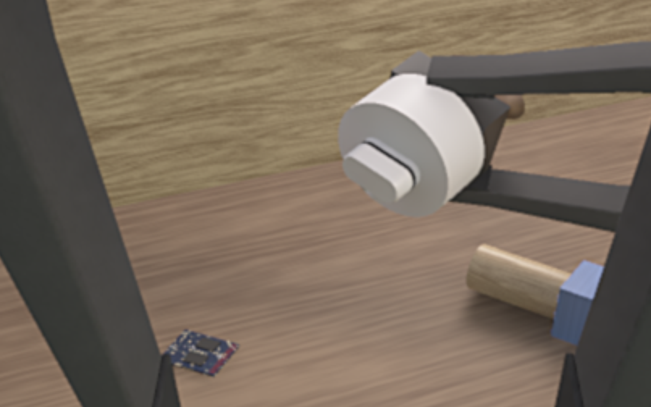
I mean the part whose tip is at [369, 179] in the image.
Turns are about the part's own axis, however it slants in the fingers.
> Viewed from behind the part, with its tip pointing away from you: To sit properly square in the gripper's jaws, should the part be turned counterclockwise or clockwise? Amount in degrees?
15° clockwise
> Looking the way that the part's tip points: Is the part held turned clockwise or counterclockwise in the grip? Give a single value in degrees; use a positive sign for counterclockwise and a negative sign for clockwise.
+15
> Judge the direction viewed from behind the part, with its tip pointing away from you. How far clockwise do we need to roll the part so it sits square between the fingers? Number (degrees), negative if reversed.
+15
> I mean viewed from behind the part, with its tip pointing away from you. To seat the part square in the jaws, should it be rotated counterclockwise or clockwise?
clockwise
